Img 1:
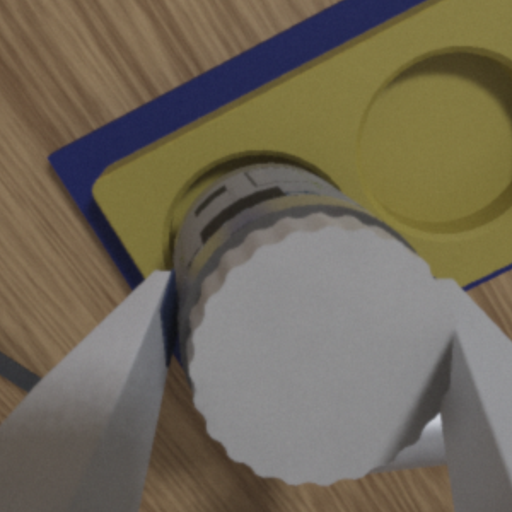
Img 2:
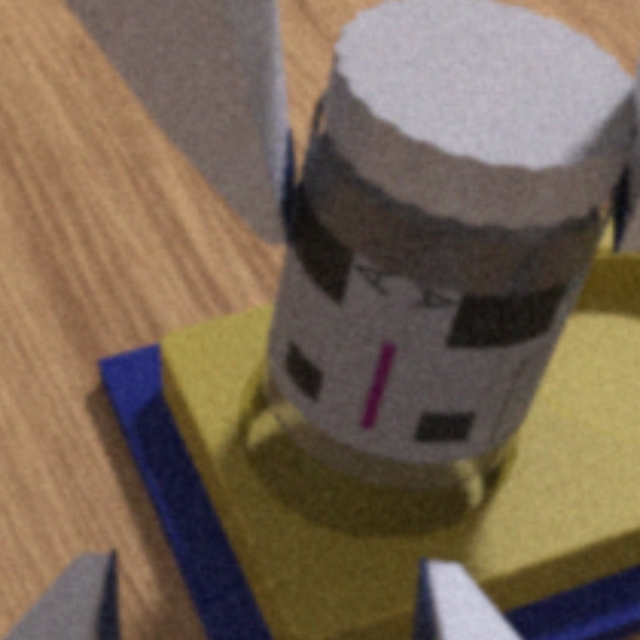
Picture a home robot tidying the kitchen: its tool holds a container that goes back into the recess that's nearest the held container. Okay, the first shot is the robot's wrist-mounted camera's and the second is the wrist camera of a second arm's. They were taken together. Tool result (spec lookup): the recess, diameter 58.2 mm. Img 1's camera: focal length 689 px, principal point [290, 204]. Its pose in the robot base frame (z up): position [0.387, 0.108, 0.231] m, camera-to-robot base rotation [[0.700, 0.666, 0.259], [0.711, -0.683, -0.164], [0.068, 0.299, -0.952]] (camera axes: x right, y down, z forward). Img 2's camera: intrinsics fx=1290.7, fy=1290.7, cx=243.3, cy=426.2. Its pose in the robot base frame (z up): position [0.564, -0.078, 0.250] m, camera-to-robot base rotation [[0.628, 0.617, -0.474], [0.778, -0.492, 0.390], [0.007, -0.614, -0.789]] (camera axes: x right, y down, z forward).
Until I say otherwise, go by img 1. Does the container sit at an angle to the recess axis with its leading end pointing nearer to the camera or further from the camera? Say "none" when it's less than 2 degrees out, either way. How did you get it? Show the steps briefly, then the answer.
Leading end at [267, 254]
50 mm back along its center line: [299, 310]
If it were straight, that would be at [275, 332]
The difference has a component of 18.5 px nearer to the camera
At about 3.82 px/mm, that's 18.5 / 3.82 = 4.8 mm
Its rear end leans asin(4.8 / 50) = 6° that way, so its leading end points further from the camera
=> further
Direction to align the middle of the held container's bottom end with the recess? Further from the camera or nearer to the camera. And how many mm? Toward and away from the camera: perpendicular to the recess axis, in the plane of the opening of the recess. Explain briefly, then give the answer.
Img 1: leading end at [267, 254], recess at [260, 245]
Img 2: leading end at [390, 394], recess at [377, 421]
Let g be the gap along the axis, d the offset away from img 1's camera, and s the offset to the right in img 1
s ≈ 1.9 mm
In img 1 it looks 3.0 mm out along the axis: 0.36 g + 0.93 d - 0.01 s = 3.0
In img 2 it looks 6.1 mm out along the axis: 0.62 g - 0.77 d + 0.12 s = 6.1
Solving: g = 9.1 mm, d = -0.3 mm
=> 0.3 mm further
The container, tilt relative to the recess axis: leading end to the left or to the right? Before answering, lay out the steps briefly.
Leading end at [267, 254]
50 mm back along its center line: [299, 310]
If it were straight, that would be at [275, 332]
The difference has a component of 26.2 px to the right
At about 4.24 px/mm, that's 26.2 / 4.24 = 6.2 mm
Its rear end leans asin(6.2 / 50) = 7° that way, so its leading end points to the left
=> left
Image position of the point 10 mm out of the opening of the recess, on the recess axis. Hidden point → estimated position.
[261, 256]
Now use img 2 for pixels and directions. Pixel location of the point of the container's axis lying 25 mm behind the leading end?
[417, 308]
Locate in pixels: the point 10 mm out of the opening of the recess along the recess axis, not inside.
[381, 392]
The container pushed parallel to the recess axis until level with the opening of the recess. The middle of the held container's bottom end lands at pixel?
[386, 420]
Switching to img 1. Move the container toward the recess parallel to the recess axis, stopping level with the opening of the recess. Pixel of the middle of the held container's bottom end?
[266, 244]
